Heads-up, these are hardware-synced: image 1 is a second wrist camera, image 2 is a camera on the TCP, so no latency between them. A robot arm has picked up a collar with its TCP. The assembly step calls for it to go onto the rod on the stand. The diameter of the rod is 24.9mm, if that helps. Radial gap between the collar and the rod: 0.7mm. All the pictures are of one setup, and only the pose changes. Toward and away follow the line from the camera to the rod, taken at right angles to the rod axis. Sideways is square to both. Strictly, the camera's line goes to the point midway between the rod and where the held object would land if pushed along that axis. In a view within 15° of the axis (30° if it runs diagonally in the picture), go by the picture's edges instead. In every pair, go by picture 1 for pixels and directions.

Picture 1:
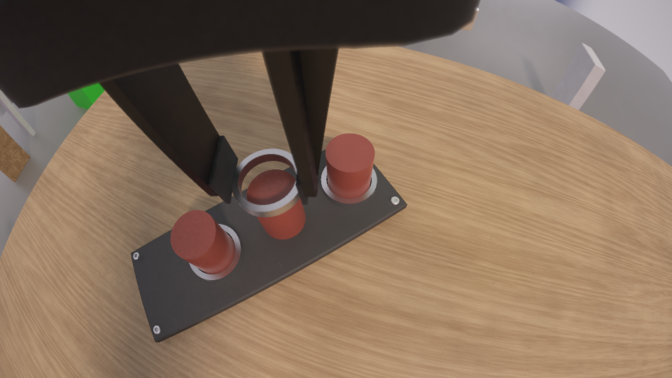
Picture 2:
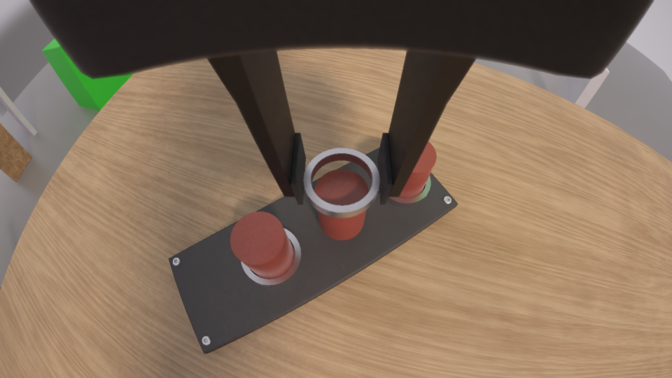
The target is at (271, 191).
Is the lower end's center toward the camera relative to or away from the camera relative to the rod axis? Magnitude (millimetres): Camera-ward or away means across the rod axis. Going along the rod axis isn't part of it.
0 mm
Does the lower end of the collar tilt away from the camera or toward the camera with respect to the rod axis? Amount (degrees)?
0°
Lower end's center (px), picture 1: (269, 184)

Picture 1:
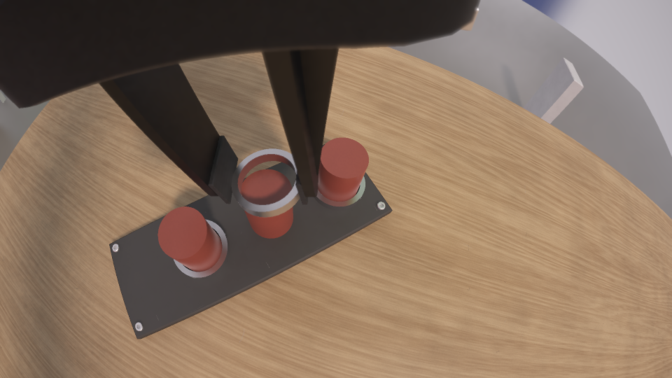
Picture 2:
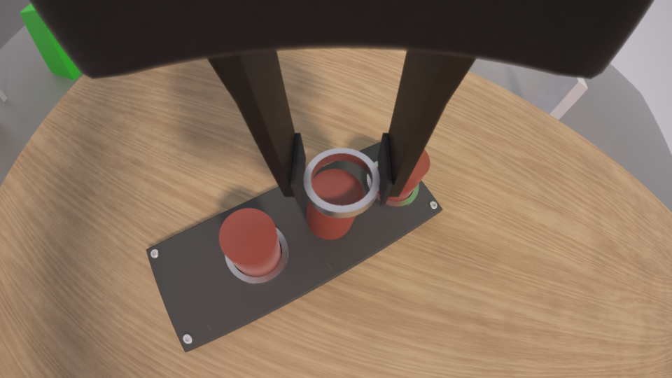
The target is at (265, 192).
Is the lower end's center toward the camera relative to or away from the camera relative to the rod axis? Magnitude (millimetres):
Away, 1 mm
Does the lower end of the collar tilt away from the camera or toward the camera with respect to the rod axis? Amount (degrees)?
Toward, 5°
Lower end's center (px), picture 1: (269, 184)

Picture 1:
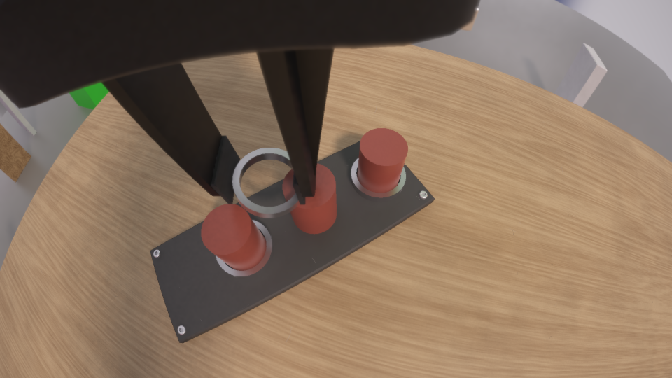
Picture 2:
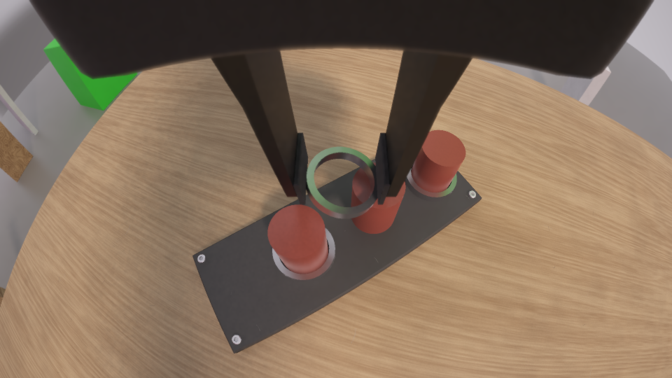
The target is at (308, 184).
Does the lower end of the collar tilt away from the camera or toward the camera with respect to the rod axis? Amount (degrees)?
Away, 8°
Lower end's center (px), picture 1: (269, 184)
